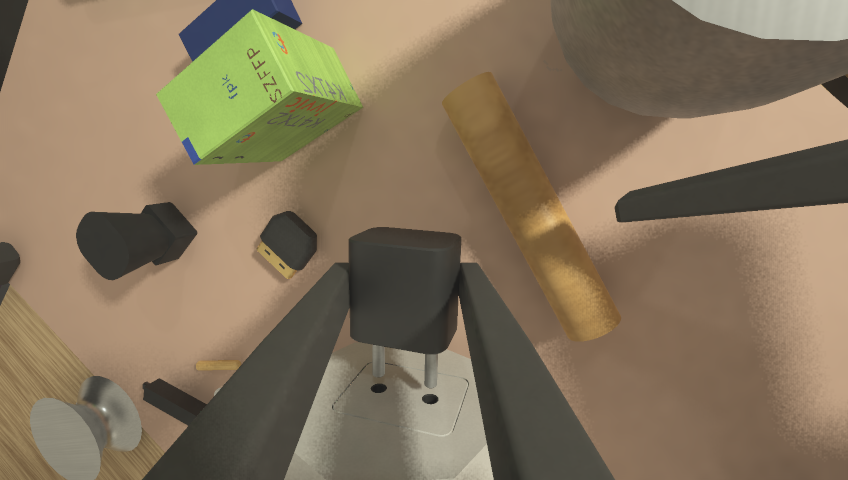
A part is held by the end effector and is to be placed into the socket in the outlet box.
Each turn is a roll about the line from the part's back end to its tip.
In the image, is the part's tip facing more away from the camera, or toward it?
away
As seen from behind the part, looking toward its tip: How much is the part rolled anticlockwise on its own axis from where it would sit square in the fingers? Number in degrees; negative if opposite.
-17
